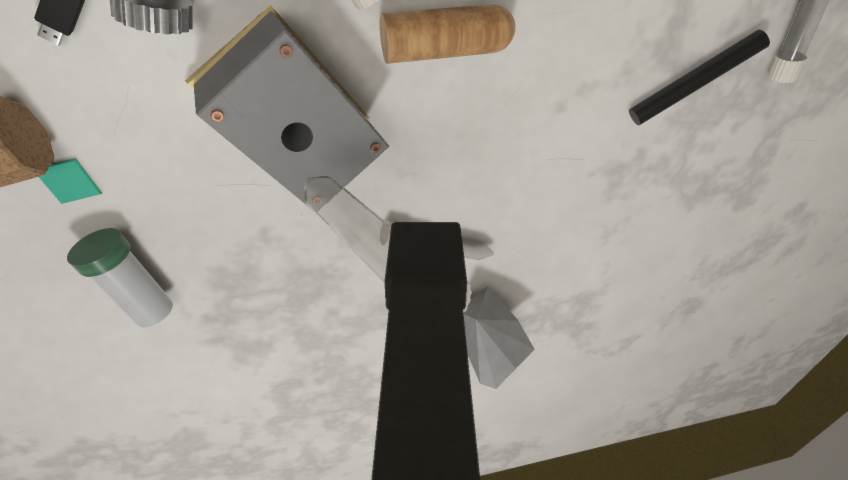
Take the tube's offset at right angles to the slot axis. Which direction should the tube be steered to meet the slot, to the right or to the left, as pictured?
It should be steered to the right.

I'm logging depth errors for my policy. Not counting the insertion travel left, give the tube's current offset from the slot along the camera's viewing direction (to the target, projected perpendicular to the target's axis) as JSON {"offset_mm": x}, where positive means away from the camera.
{"offset_mm": -1.3}

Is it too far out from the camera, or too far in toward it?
Too far in toward the camera, 1.3 mm.

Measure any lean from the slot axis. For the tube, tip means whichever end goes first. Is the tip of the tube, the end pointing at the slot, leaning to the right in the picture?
No

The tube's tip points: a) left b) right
a

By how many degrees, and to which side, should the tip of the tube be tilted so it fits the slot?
12° to the right
